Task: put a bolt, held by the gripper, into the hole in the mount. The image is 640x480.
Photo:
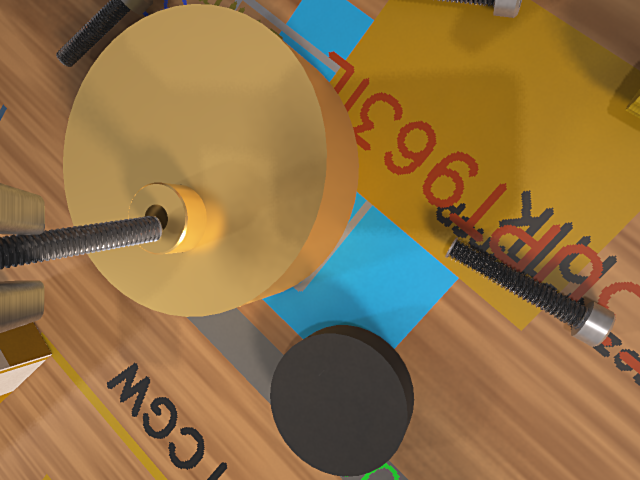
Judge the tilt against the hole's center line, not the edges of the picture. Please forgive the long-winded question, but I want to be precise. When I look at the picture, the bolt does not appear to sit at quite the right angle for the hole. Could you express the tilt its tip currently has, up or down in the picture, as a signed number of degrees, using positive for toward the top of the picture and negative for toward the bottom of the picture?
+7.0°
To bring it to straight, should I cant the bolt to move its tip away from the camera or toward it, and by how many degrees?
Tip away from the camera, 18.1°
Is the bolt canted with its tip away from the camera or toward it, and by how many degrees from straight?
Tip toward the camera, 18.1°
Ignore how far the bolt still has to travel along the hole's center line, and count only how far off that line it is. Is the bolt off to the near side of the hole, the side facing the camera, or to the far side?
near
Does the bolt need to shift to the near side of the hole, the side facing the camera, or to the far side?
far
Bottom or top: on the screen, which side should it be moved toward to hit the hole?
top
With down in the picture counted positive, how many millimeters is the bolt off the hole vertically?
2 mm
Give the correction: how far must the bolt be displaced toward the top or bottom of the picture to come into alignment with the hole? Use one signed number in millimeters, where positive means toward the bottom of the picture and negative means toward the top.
-2 mm
